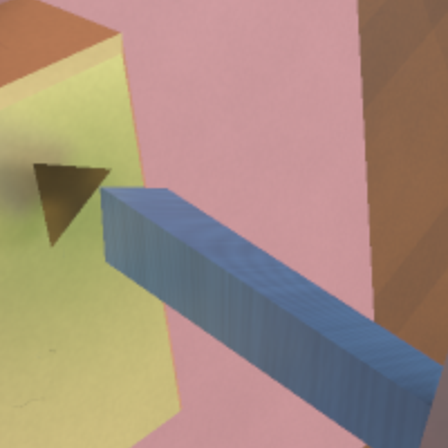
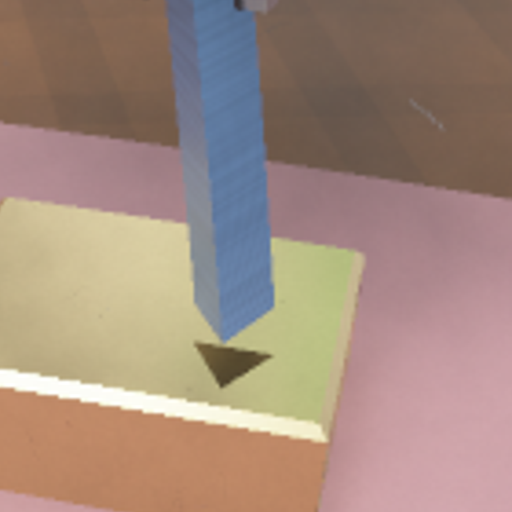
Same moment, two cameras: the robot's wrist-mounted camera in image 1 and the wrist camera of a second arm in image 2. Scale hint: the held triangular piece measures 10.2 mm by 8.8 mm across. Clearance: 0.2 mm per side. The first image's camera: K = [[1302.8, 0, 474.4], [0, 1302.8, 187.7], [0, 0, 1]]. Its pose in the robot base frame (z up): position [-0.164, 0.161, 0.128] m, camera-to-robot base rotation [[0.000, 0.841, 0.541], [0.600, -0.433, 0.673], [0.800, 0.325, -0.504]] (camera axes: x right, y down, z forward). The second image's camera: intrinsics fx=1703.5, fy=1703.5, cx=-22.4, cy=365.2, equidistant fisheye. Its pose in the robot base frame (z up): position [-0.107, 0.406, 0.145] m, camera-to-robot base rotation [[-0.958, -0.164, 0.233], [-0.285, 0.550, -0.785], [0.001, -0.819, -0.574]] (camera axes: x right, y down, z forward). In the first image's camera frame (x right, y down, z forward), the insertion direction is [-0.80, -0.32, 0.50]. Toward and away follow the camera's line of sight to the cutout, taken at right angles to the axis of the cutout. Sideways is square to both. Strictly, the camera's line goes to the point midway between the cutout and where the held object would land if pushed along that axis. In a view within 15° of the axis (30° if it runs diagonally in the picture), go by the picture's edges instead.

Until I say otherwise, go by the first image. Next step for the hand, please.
Swing the held triangular piece's tail end 5.7° up in the image and 6.4° towards the camera, pivoting on its leading end. Shift the held triangular piece 1 mm down in the image and 1 mm towards the camera. Then guide it straight in.
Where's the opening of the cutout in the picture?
(66, 193)
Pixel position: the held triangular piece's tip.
(121, 210)
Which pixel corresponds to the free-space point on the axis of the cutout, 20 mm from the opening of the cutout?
(195, 259)
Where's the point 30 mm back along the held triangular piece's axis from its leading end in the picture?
(333, 351)
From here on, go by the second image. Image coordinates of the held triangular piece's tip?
(231, 321)
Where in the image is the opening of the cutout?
(229, 361)
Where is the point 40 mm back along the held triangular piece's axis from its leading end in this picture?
(205, 20)
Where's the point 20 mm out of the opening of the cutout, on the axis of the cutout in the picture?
(243, 224)
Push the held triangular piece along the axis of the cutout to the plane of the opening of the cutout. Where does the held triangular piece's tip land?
(226, 368)
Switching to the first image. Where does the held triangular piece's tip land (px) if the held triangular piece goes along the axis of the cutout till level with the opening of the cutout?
(78, 188)
